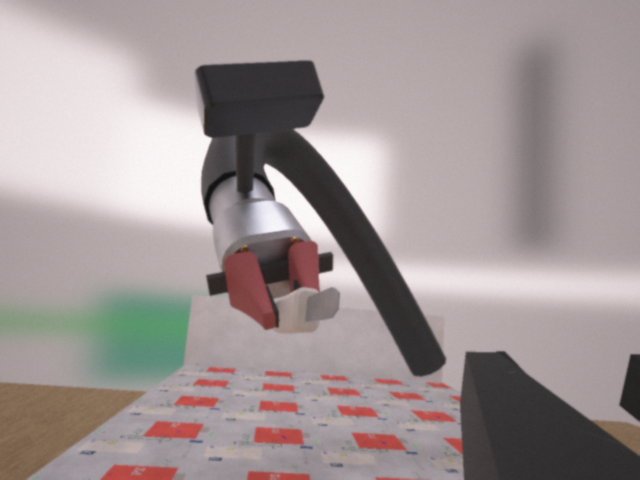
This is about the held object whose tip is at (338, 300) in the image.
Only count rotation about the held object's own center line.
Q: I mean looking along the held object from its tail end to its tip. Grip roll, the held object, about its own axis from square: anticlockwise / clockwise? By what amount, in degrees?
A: 19 degrees anticlockwise

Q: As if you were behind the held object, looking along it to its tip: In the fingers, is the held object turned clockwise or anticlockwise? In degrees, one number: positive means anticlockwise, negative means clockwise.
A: 19
